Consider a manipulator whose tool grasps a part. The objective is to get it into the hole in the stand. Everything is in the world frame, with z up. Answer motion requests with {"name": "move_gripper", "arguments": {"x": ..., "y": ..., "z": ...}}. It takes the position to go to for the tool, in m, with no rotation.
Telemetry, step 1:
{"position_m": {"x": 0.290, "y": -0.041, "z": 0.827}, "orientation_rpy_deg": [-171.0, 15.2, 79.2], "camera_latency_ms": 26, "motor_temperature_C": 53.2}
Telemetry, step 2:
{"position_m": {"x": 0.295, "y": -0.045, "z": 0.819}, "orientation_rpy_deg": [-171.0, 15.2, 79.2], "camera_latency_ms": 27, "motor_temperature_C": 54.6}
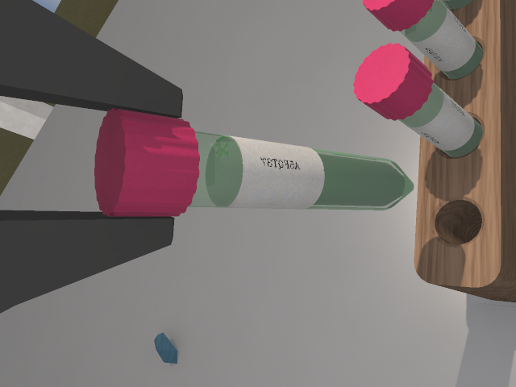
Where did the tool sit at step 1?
{"x": 0.290, "y": -0.041, "z": 0.827}
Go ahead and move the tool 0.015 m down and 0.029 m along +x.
{"name": "move_gripper", "arguments": {"x": 0.324, "y": -0.045, "z": 0.804}}
